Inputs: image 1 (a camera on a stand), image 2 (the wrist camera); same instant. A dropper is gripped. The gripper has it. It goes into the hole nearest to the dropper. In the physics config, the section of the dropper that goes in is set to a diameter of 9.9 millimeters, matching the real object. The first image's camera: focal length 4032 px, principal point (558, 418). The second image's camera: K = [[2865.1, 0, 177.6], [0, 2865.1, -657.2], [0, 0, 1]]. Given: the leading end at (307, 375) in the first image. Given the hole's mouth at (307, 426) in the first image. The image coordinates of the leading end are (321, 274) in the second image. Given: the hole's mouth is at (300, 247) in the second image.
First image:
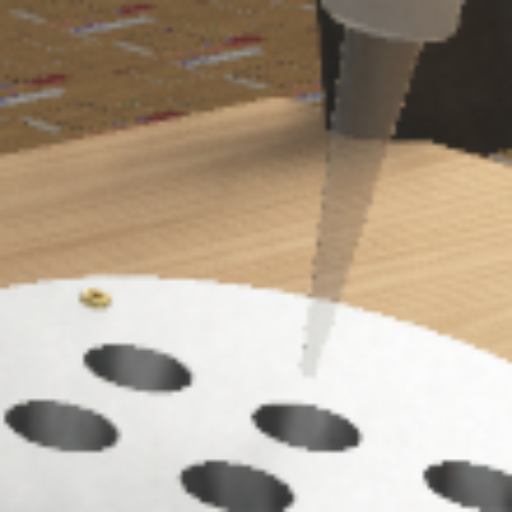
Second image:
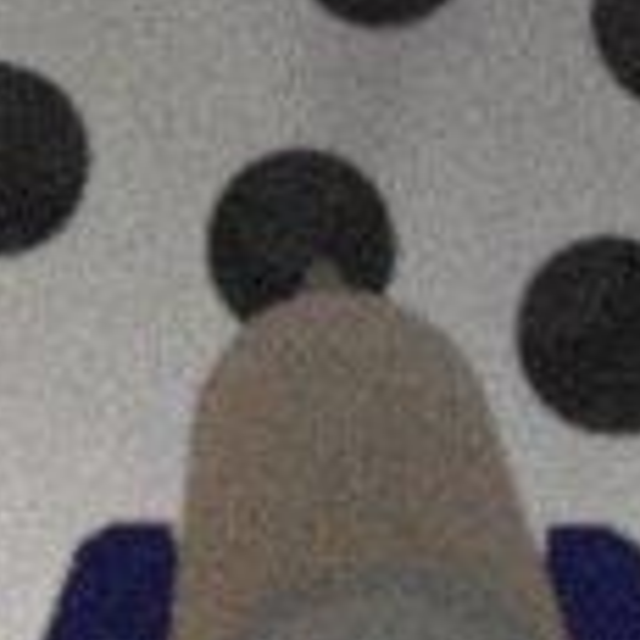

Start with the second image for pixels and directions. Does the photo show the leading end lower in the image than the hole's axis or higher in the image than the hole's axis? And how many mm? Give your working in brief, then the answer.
Leading end at (321, 274), hole at (300, 247)
Gap along the axis ≈ 6.5 mm
Pushed straight in, it lands at (319, 262)
Its miss has a component of 15.7 px down in the image
Scale that way ≈ 14.0 px/mm
Offset = 15.7 / 14.0 = 1.1 mm
So: Lower, 1.1 mm

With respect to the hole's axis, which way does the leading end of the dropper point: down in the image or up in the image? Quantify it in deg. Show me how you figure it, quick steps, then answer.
Leading end at (321, 274)
50 mm back along its center line: (343, 459)
If it were straight, that would be at (343, 391)
The difference has a component of 68.8 px down in the image
At about 19.18 px/mm, that's 68.8 / 19.18 = 3.6 mm
Its tail end leans asin(3.6 / 50) = 4° that way, so its leading end points up in the image
So: Up, 4°

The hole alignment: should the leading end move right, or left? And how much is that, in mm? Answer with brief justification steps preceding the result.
Leading end at (321, 274), hole at (300, 247)
Gap along the axis ≈ 6.5 mm
Pushed straight in, it lands at (319, 262)
Its miss has a component of 18.8 px right
Scale that way ≈ 13.45 px/mm
Offset = 18.8 / 13.45 = 1.4 mm
So: Left, 1.4 mm
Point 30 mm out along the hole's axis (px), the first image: (355, 211)
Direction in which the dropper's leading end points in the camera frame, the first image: [-0.23, 0.92, 0.32]
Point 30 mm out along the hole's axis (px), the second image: (308, 303)
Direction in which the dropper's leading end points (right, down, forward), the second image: [0.03, 0.12, 0.99]
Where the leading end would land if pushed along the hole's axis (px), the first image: (297, 421)
